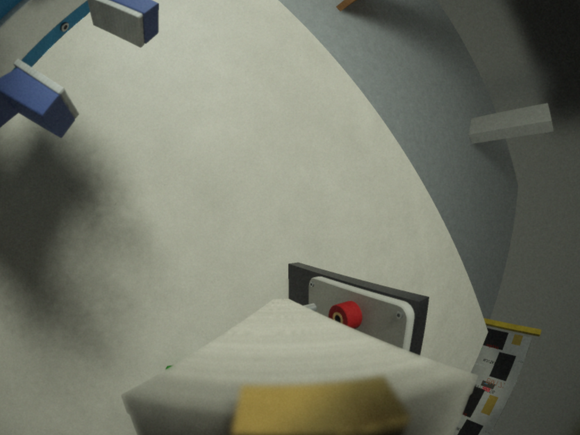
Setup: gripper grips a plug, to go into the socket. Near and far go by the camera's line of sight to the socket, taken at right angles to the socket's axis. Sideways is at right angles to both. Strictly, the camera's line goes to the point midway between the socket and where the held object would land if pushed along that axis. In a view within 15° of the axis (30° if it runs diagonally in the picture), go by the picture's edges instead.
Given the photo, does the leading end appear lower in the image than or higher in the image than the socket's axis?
higher
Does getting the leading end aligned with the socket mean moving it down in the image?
yes
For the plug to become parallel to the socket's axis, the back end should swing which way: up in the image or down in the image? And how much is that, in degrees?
Hard to tell from this view: somewhere between 7 degrees up and 26 degrees down. A closer look or another angle would help.
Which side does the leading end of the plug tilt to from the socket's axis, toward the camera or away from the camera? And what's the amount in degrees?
Can't tell exactly from this view: somewhere between 27 degrees toward and 6 degrees away. A closer look or another angle would help.
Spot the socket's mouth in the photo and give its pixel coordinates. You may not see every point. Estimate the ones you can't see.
(337, 319)
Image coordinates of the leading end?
(314, 307)
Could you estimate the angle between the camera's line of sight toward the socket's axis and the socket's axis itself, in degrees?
52 degrees
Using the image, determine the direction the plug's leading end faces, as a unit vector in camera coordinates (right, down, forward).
[0.89, -0.01, 0.45]
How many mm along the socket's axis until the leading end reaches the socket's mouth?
17.0 mm
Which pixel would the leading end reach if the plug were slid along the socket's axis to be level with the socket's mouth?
(337, 301)
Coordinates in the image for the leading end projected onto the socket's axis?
(315, 326)
